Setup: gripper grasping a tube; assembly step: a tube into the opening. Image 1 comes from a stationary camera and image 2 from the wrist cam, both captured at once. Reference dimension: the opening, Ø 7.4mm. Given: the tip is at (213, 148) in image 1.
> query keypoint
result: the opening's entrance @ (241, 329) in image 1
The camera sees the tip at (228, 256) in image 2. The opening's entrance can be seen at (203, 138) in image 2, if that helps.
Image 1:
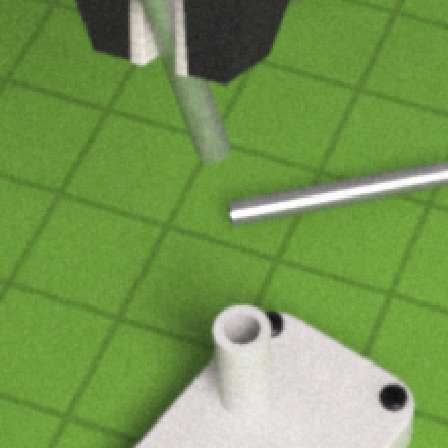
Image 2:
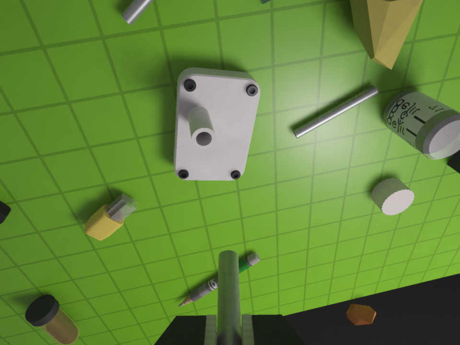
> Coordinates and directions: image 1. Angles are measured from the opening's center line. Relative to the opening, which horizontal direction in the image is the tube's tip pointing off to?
Right

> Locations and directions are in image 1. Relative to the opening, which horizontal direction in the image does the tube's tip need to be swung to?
Left
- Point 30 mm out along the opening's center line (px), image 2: (212, 177)
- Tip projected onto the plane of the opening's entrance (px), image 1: (228, 350)

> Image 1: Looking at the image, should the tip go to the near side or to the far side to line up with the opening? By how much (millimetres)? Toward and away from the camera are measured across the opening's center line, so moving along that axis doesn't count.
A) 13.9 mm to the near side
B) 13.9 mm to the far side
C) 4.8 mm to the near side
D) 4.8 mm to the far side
D

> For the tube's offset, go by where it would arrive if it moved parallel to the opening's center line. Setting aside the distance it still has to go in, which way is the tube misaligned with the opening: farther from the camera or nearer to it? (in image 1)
Nearer

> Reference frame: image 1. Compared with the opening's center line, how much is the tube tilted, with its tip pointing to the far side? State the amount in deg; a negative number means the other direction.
-1
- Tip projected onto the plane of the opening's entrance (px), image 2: (204, 149)

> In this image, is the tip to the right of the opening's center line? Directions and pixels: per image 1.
No
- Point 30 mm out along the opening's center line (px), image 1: (236, 239)
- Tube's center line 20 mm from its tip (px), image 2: (229, 324)
